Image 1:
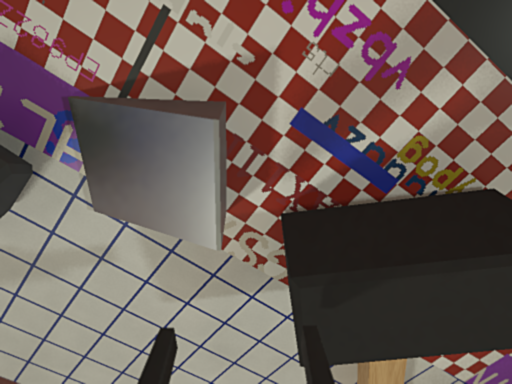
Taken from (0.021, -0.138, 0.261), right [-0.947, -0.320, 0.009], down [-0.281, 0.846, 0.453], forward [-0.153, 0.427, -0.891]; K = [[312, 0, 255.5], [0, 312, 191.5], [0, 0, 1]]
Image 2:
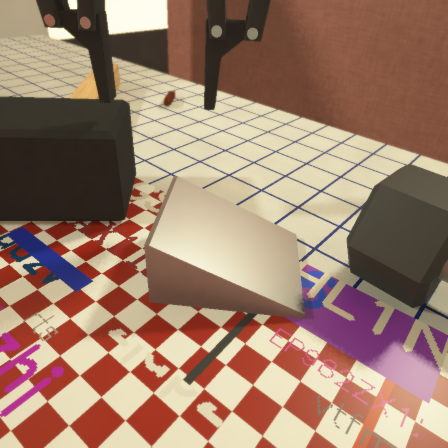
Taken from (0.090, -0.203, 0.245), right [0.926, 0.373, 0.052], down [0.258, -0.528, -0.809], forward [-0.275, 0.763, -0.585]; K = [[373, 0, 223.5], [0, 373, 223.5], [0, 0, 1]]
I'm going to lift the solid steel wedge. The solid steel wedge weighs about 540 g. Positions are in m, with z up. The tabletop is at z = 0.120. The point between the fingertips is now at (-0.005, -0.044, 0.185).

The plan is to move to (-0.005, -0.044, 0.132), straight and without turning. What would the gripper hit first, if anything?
The mallet

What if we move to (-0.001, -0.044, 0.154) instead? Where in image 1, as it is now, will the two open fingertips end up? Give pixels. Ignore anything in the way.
(182, 275) and (283, 273)
